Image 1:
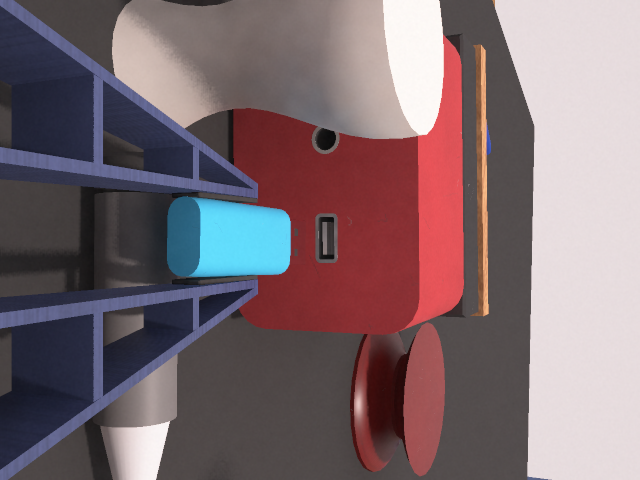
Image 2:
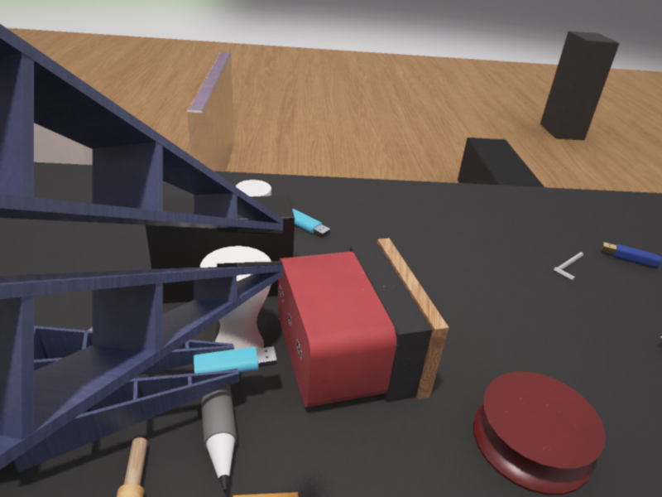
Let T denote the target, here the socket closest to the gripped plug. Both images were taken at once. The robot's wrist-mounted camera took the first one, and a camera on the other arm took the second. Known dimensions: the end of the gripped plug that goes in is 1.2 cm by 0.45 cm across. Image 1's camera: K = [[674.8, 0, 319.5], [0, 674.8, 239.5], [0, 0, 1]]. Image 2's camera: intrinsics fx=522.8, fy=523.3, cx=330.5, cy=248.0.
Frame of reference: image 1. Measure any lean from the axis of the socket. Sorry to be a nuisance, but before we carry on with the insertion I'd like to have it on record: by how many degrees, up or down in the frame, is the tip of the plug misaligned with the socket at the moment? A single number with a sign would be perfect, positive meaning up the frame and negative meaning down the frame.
-2°
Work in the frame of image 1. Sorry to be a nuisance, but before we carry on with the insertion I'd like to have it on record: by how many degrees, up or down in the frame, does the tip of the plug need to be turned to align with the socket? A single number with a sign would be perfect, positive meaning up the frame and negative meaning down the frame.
+2°
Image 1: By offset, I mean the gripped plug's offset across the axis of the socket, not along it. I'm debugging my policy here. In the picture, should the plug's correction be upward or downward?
Upward
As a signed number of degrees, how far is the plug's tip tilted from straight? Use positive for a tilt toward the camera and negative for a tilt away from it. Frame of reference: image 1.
+2°
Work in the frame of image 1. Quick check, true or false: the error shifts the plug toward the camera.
False
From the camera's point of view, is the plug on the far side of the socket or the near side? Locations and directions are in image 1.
The far side
